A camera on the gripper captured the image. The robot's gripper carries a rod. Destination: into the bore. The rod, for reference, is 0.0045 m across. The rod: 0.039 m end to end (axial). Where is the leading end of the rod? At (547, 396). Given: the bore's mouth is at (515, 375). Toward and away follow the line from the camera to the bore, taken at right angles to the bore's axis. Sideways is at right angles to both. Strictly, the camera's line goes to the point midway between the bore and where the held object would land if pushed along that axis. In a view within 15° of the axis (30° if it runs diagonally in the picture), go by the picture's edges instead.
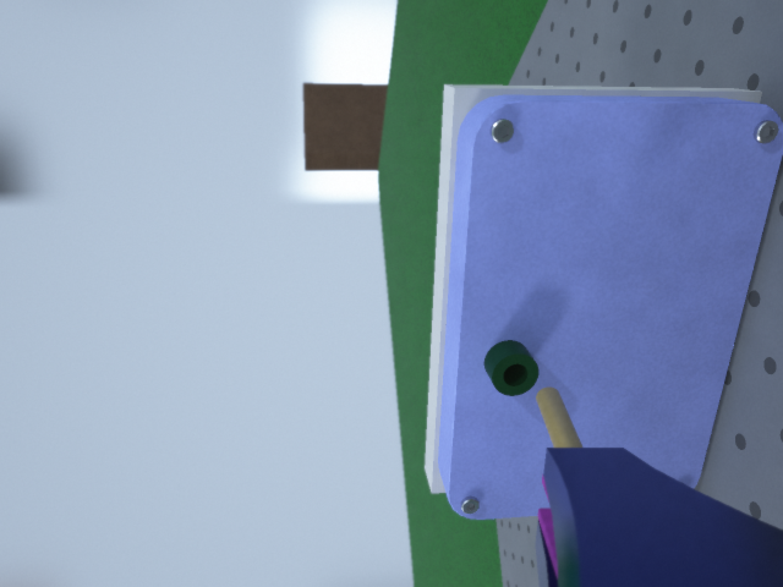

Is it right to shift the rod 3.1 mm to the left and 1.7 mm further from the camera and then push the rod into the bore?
No. Swing the rod's rear end 7.4 degrees to the right, pivoting on its tip. Then make that move, and push it straight in.
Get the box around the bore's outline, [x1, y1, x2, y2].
[503, 364, 527, 386]
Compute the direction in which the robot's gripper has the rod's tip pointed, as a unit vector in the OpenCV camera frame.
[0.00, -0.43, 0.90]
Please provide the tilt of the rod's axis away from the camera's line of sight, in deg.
37.4 degrees
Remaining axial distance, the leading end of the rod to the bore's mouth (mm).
13.5 mm
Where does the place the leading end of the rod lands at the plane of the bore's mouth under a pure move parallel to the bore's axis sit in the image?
(524, 361)
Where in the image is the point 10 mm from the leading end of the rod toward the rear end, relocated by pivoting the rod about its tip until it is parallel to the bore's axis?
(568, 426)
